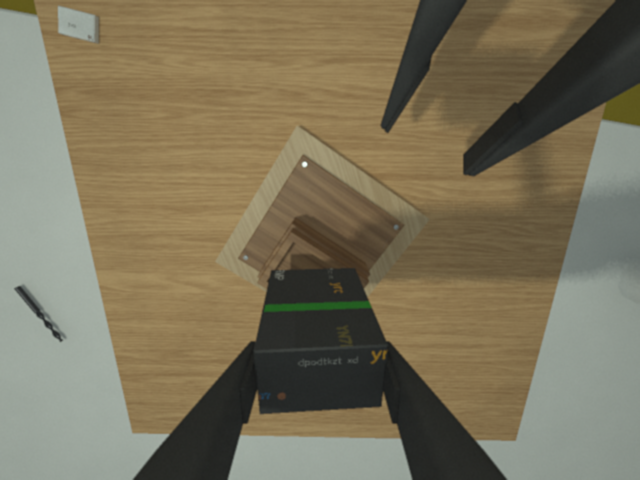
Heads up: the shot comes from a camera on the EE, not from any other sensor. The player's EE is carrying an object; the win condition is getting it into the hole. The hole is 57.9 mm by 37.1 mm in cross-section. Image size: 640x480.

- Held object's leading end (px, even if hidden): [313, 291]
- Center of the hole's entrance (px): [312, 282]
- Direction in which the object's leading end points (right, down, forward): [-0.07, -0.33, 0.94]
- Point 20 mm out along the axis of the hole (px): [311, 295]
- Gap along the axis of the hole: 11.9 mm
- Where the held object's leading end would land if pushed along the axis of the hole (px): [314, 284]
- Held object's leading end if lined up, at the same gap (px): [312, 290]
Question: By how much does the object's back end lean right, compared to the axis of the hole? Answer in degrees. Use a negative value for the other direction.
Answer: 5
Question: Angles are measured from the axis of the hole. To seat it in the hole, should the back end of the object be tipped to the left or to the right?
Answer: left
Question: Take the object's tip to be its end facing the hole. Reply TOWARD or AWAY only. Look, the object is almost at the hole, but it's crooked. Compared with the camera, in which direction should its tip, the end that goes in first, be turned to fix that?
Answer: AWAY
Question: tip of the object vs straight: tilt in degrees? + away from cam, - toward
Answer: -3°
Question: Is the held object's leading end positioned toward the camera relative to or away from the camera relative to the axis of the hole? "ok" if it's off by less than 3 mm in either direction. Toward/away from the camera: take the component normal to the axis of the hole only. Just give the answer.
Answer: ok
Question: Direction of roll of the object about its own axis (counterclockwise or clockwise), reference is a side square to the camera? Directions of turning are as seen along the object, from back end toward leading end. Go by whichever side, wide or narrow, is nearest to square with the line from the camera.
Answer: Clockwise
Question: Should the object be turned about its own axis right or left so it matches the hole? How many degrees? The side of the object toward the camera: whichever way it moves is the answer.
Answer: Right, 34°
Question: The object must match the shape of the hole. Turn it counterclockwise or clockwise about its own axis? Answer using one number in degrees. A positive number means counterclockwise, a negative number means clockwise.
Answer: -34
